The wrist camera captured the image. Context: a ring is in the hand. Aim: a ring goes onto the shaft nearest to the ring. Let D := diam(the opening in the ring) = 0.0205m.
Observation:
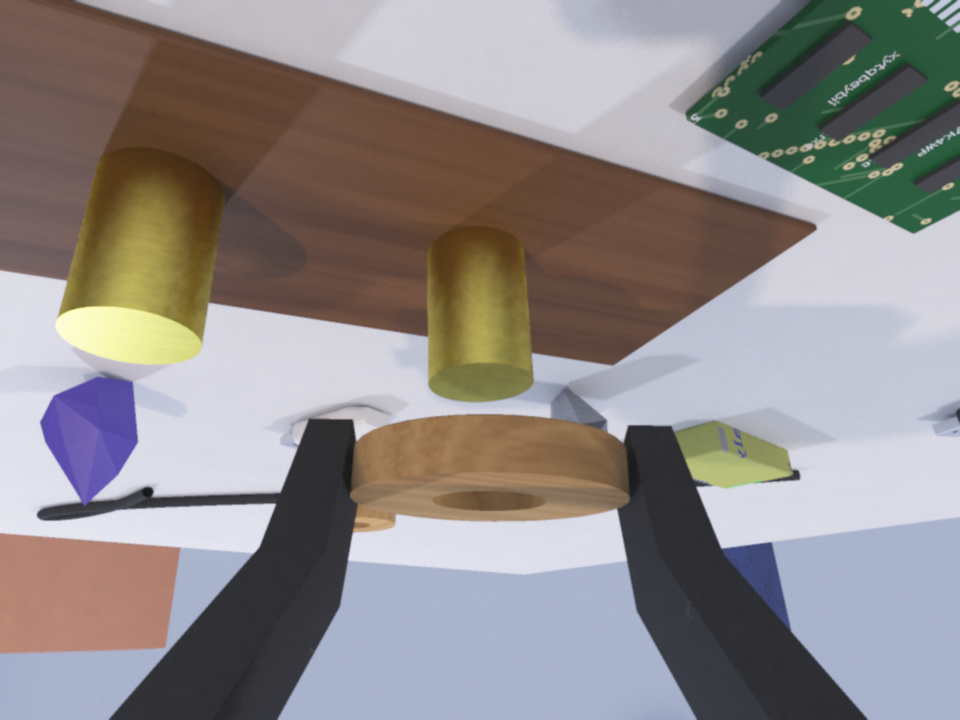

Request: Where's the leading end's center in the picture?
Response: (489, 453)
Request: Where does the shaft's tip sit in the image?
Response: (481, 383)
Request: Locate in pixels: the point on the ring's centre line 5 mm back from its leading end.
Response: (489, 480)
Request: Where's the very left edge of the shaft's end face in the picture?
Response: (428, 386)
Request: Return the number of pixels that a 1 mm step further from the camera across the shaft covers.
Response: 2.0
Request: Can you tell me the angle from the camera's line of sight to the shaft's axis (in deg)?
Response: 68 deg
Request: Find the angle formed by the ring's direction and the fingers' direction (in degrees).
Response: 27 deg
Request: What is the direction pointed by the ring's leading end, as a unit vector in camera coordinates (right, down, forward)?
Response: [0.01, -0.93, 0.38]
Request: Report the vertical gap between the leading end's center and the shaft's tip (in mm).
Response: 13 mm
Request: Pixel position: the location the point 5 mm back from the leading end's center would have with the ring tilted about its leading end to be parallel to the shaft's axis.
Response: (490, 480)
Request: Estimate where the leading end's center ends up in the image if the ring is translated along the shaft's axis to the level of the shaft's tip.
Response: (486, 389)
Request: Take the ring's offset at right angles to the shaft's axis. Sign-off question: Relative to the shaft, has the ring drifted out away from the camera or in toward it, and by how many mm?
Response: Out away from the camera, 3 mm
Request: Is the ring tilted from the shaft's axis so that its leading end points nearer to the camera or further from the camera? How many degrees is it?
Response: Nearer, 2 deg
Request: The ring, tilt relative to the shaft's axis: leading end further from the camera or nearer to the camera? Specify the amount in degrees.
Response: Nearer, 2 deg
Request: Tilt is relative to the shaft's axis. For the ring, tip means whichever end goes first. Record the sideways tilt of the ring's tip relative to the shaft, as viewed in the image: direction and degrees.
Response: Right, 3°
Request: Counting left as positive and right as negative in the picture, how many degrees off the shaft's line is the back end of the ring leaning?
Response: 3°
